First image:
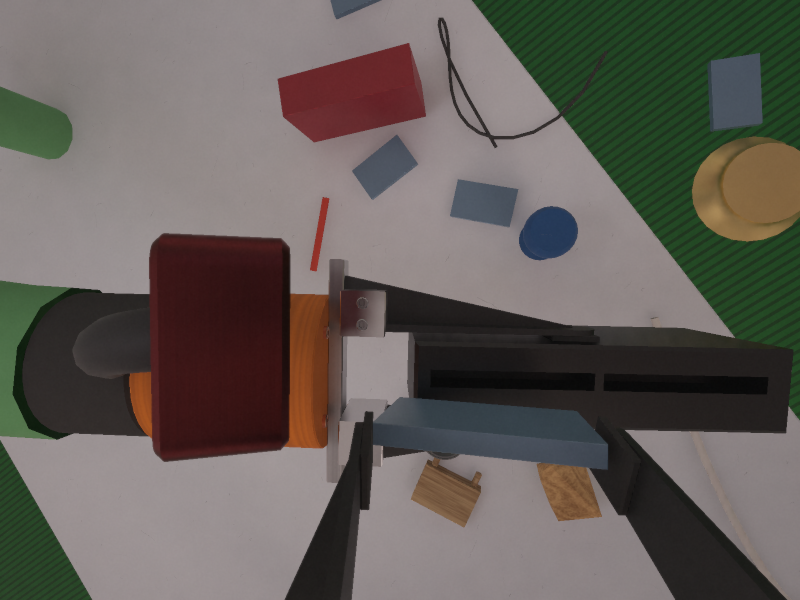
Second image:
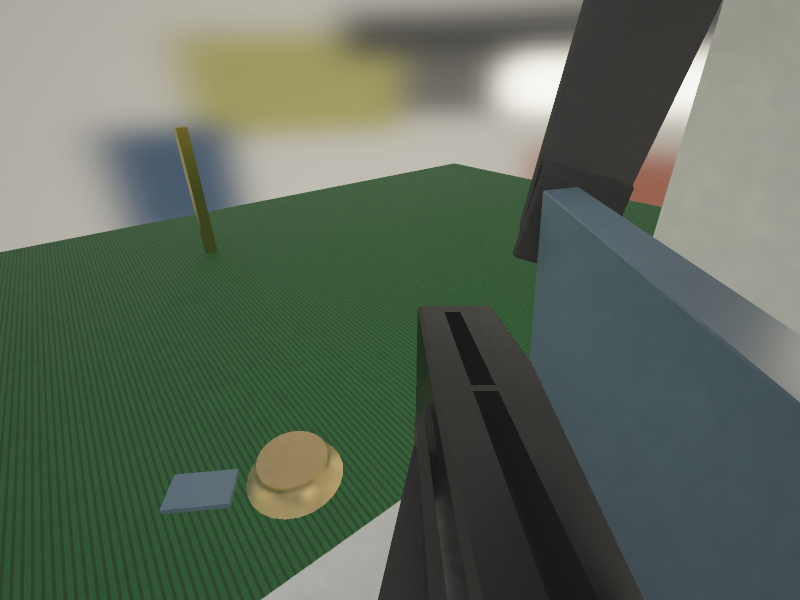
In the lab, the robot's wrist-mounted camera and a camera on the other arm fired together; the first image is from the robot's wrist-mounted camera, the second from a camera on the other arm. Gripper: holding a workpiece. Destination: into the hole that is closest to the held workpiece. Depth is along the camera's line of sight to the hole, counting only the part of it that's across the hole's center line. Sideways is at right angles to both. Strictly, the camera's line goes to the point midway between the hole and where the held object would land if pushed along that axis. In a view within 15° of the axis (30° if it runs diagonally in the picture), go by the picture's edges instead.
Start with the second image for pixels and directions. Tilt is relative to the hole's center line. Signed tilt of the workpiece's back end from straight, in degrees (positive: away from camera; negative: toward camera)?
-14.1°
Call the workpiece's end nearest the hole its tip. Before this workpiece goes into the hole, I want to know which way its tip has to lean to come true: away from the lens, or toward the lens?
Toward the lens
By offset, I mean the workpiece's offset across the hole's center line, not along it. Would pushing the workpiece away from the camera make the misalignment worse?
No
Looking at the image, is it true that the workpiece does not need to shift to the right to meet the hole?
Yes
